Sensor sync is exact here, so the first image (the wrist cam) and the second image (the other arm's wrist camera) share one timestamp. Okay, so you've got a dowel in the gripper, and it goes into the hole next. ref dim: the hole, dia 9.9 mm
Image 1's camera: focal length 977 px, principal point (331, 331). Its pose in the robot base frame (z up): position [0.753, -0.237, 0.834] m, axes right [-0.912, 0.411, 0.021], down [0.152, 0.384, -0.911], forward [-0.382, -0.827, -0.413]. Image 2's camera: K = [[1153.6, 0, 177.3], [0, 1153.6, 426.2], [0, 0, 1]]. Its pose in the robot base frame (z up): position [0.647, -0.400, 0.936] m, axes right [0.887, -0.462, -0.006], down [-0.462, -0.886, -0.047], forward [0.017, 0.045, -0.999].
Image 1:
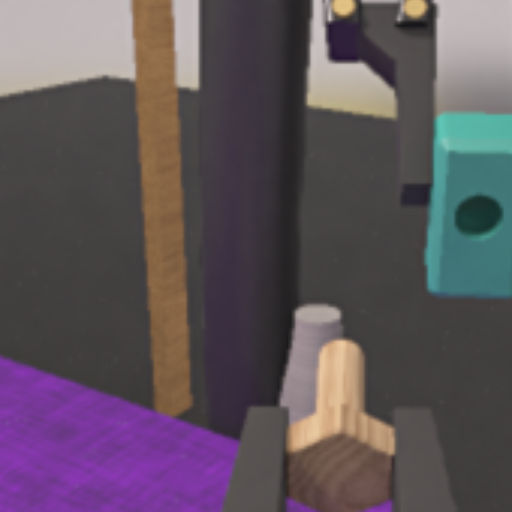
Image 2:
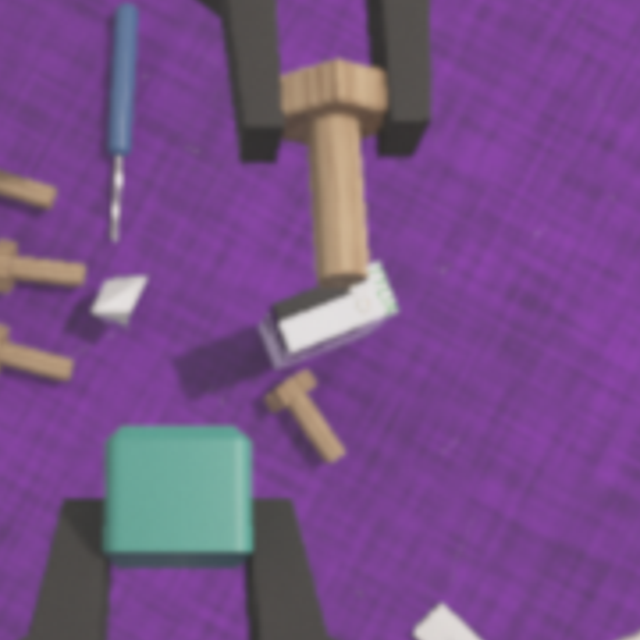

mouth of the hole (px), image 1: (478, 217)
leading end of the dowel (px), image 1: (341, 359)
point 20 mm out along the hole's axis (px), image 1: (486, 264)
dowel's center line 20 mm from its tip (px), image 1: (340, 425)
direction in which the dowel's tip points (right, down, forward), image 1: [0.02, -0.53, 0.85]
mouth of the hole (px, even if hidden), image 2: (179, 445)
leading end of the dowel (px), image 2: (342, 280)
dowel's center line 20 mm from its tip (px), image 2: (334, 162)
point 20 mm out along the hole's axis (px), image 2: (179, 307)
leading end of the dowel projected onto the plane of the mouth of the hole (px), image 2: (347, 462)
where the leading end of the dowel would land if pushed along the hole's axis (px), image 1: (348, 282)
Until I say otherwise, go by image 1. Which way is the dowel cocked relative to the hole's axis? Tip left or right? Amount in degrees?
2° left
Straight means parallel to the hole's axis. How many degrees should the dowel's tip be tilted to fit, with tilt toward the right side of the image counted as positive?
2°
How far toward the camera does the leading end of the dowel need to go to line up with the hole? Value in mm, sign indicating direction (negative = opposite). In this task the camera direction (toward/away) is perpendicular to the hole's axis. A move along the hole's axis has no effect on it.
14
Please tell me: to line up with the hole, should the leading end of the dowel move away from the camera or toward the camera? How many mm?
14 mm toward
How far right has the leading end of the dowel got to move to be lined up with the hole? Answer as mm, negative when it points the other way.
27
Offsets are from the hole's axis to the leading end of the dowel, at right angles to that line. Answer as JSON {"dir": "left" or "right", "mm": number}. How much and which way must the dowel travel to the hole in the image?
{"dir": "right", "mm": 27}
